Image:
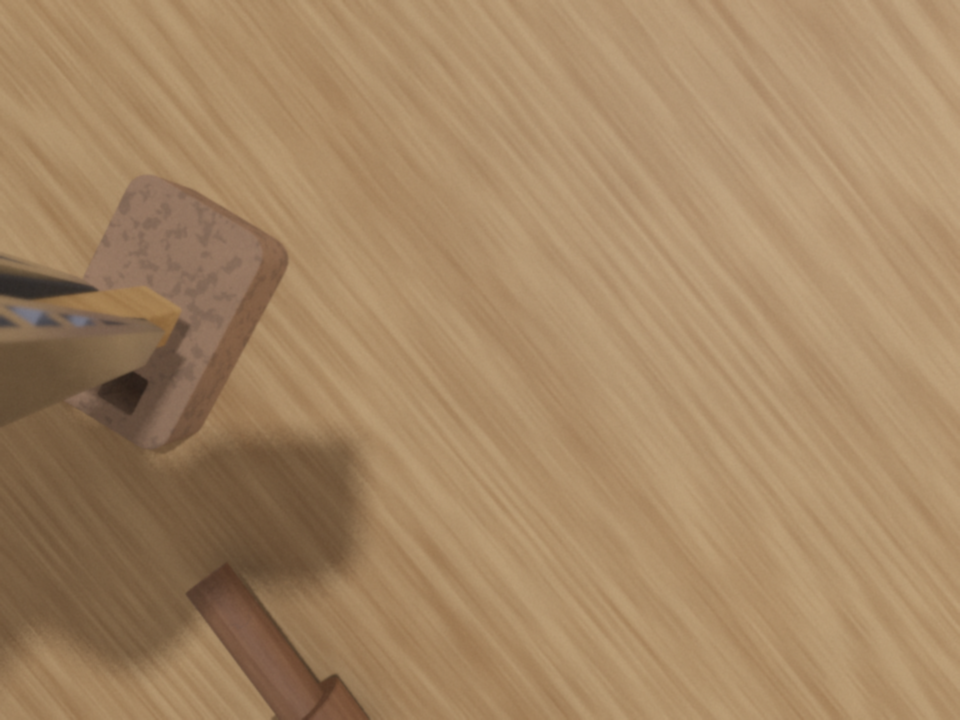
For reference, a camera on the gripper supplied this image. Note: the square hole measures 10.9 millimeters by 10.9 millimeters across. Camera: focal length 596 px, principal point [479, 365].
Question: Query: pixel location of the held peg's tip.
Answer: [153, 316]
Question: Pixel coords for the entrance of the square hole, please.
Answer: [121, 388]
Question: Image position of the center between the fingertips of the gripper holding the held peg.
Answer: [111, 321]
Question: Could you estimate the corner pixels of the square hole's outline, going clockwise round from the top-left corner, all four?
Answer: [113, 359], [148, 381], [130, 416], [95, 395]
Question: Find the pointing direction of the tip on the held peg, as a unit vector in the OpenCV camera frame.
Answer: [0.08, -0.21, 0.97]
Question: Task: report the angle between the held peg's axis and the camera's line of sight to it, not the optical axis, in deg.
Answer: 34°
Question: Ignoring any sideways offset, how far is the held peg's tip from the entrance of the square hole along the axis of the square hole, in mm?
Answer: 14 mm
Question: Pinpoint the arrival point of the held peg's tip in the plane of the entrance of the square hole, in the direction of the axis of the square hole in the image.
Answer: [187, 315]
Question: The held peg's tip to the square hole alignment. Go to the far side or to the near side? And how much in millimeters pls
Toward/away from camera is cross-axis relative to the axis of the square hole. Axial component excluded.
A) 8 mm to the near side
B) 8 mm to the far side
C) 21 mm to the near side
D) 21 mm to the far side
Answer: D
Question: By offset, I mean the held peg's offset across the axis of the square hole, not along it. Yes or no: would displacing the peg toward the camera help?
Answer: No
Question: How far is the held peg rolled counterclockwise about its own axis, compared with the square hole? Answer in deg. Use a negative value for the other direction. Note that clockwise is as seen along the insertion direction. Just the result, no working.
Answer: -2
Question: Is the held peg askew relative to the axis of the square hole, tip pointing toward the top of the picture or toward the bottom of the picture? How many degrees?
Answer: Up, 7°
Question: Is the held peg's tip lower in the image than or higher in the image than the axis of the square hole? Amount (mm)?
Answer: Higher, 17 mm
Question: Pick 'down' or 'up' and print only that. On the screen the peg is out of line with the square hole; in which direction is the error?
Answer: up
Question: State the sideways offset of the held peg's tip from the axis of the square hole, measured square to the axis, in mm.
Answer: 26 mm
